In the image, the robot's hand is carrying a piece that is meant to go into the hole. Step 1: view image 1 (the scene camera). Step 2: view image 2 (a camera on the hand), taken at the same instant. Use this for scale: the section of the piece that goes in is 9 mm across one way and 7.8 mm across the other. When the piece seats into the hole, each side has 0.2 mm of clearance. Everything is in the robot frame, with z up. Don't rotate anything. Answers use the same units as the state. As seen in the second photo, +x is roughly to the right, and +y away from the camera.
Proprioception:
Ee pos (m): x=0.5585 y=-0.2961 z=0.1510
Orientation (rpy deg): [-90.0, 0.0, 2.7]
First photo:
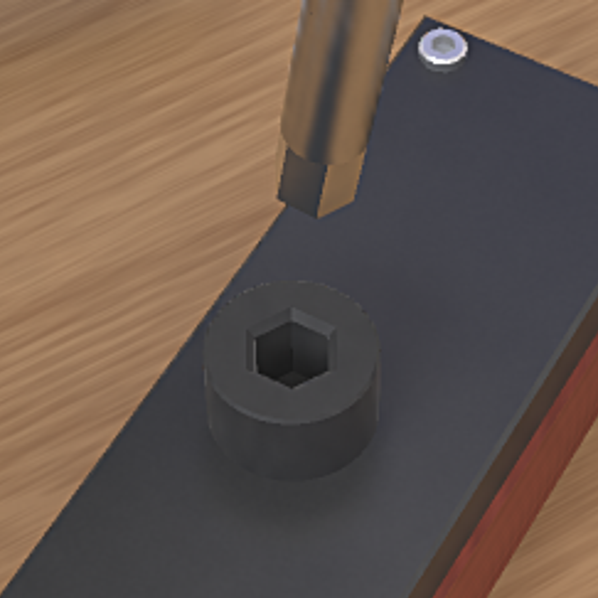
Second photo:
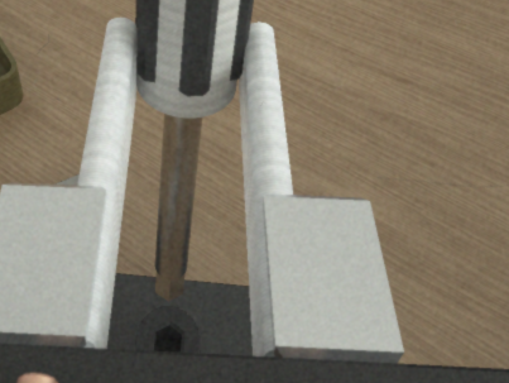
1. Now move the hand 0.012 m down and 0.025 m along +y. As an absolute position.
x=0.5585 y=-0.2711 z=0.1390

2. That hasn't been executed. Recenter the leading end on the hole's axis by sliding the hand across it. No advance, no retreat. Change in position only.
x=0.0000 y=-0.0031 z=0.0000

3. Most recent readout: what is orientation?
[-90.0, 0.0, 2.7]
